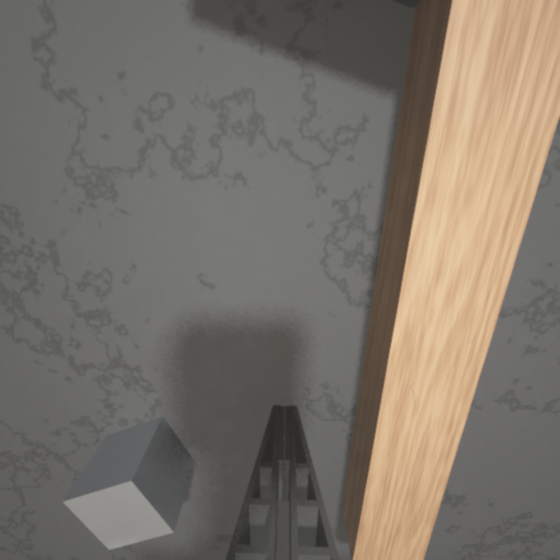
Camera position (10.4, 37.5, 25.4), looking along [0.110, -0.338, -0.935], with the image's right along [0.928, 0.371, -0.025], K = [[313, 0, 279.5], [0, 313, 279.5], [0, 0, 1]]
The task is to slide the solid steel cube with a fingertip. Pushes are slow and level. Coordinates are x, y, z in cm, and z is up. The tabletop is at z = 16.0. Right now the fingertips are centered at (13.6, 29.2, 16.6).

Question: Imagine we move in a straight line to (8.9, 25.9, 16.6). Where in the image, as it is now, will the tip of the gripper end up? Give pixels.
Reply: (138, 447)

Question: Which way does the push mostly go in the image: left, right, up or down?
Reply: left

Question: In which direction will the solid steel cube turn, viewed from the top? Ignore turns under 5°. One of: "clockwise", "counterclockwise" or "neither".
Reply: counterclockwise

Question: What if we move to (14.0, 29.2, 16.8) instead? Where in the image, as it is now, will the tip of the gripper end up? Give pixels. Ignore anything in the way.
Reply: (295, 431)
